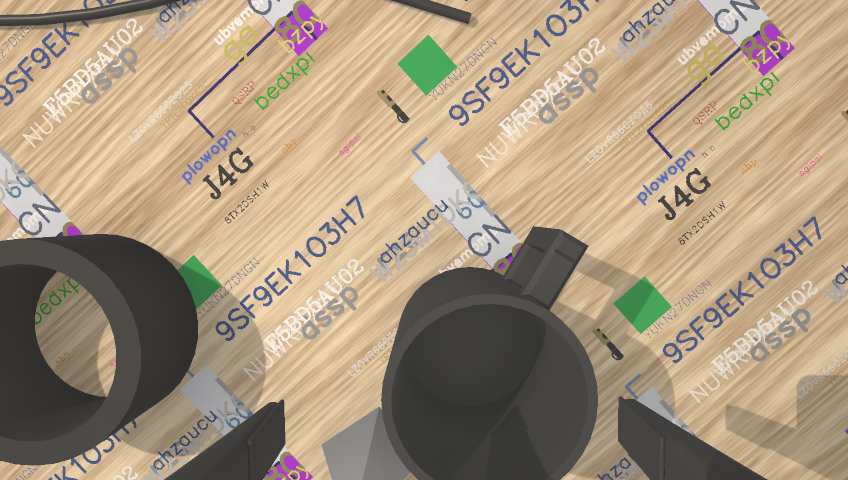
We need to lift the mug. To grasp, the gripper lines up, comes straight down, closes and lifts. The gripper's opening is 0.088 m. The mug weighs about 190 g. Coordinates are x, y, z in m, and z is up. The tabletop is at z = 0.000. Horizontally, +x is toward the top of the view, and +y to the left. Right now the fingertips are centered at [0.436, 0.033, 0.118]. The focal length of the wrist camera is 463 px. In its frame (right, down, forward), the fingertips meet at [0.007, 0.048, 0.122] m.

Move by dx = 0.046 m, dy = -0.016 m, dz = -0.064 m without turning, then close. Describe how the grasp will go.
It's held firmly, and lifts cleanly.

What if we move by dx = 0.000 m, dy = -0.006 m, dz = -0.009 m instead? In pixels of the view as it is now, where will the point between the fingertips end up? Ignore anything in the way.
[471, 406]

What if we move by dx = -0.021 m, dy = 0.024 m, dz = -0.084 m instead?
[387, 382]

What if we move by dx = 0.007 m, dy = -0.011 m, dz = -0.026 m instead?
[482, 361]

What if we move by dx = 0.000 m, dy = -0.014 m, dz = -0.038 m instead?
[486, 370]
